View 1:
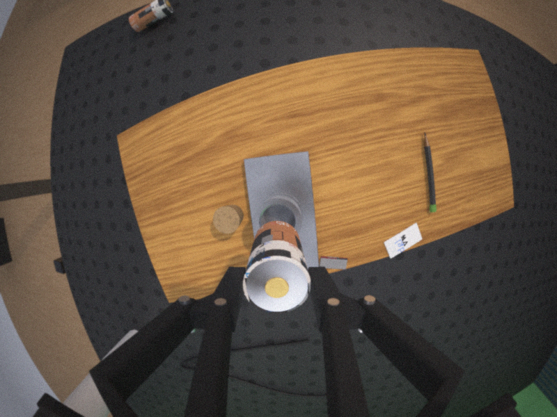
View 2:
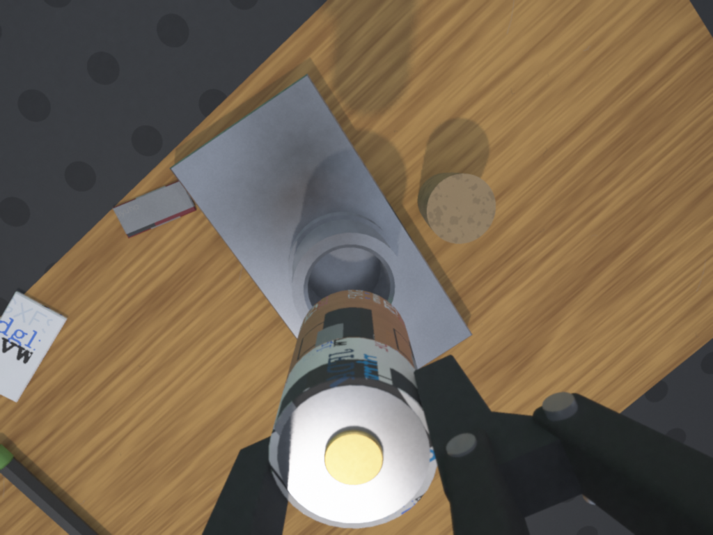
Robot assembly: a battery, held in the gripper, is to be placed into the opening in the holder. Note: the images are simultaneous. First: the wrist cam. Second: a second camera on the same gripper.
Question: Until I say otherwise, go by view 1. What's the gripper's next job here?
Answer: Tilt the battery's rear end 4.4° to the left and 3.6° toward the top of the picture, pivoting on its tip. Move the battery 3.3 mm to the left and 2.6 mm toward the top of the picture. Then slide it straight in.
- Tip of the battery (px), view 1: (276, 242)
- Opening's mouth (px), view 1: (278, 222)
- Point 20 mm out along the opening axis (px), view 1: (276, 227)
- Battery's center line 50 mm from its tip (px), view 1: (276, 276)
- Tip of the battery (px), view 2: (353, 342)
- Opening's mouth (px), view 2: (349, 289)
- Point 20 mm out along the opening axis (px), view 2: (354, 305)
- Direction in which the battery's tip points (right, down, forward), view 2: [0.00, -0.23, 0.97]
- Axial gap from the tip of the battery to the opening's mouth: 57.4 mm
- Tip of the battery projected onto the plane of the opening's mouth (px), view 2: (339, 287)
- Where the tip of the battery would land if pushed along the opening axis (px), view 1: (281, 225)
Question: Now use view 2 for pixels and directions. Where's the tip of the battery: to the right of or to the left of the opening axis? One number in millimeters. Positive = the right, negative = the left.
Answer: -3.8
